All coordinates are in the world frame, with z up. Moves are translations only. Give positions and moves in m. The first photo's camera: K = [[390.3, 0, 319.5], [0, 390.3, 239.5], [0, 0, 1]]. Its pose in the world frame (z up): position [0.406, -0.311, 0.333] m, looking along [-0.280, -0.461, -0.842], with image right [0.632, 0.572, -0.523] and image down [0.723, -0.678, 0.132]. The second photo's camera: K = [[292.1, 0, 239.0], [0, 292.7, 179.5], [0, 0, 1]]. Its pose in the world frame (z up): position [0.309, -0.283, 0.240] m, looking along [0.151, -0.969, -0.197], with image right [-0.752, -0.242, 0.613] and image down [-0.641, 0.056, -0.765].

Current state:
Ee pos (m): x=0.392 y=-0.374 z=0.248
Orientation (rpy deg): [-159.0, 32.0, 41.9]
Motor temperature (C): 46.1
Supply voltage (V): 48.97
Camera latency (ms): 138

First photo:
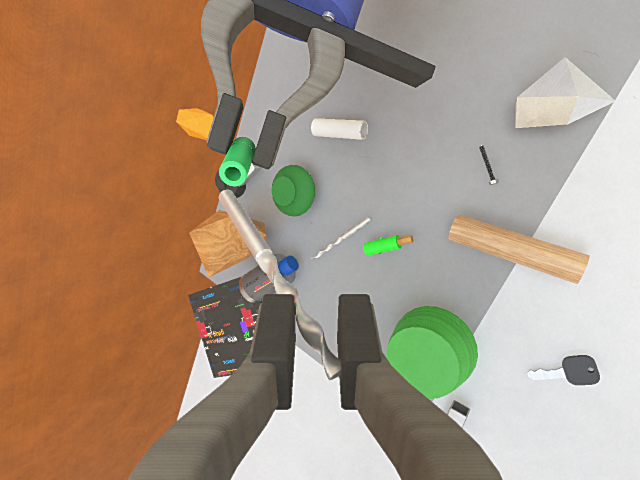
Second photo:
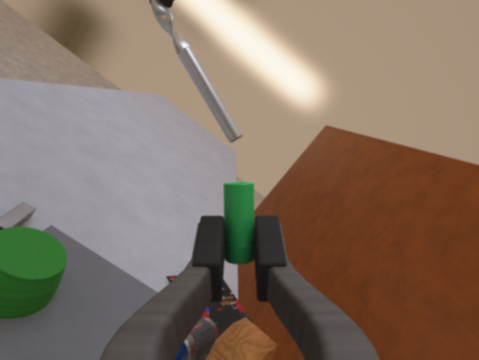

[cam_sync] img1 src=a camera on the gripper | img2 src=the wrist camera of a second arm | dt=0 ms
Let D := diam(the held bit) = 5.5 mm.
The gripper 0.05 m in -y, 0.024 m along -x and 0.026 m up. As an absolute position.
x=0.368 y=-0.424 z=0.274
